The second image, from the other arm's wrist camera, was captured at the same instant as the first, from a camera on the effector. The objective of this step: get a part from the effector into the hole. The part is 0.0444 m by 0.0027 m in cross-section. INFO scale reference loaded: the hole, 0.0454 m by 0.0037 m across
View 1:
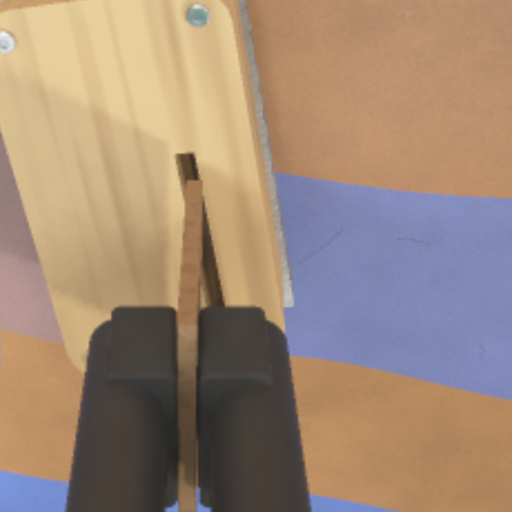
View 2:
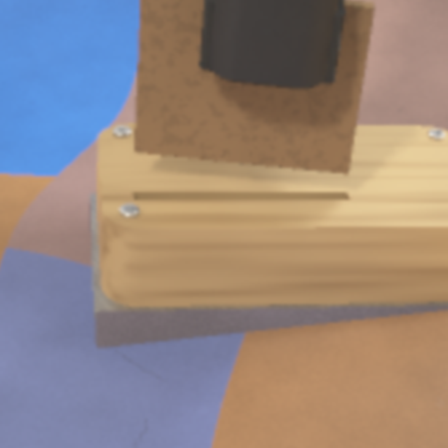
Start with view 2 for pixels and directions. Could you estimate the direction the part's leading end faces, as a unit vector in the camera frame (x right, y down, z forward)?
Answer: [-0.11, 0.81, 0.57]

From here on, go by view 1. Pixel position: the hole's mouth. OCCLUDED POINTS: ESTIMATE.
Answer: [205, 254]

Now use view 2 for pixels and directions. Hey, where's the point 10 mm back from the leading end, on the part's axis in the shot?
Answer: [246, 118]

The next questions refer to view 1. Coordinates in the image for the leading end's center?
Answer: [194, 282]

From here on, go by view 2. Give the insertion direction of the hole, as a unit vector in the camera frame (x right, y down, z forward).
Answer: [-0.09, 0.83, 0.55]

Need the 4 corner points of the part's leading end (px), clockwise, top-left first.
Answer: [135, 146], [348, 168], [348, 174], [133, 153]

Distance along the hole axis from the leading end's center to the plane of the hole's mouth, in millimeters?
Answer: 7.5 mm

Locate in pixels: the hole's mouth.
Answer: [242, 195]

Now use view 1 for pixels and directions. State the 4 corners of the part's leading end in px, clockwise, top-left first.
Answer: [186, 179], [202, 179], [201, 375], [187, 374]

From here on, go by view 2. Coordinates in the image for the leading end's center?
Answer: [242, 160]

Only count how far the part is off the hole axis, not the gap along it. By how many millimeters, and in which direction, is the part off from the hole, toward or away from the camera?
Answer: 1.6 mm away from the camera

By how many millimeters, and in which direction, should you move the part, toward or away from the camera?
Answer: 1.6 mm toward the camera

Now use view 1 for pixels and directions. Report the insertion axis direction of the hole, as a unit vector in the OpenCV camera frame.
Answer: [0.08, -0.43, 0.90]

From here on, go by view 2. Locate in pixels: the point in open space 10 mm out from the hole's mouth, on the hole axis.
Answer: [246, 154]

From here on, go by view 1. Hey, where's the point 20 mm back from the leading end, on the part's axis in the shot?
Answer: [190, 359]

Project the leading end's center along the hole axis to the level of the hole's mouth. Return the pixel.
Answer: [196, 257]

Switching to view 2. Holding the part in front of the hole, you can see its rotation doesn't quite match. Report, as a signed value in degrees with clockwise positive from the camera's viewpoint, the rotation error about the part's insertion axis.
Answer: +10 degrees

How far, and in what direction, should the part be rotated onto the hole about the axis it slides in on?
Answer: 10 degrees counterclockwise

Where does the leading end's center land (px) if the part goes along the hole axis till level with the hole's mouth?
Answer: [239, 191]

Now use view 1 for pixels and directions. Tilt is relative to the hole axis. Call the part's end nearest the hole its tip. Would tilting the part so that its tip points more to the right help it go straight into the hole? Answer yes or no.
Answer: yes

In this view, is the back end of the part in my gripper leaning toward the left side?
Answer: No
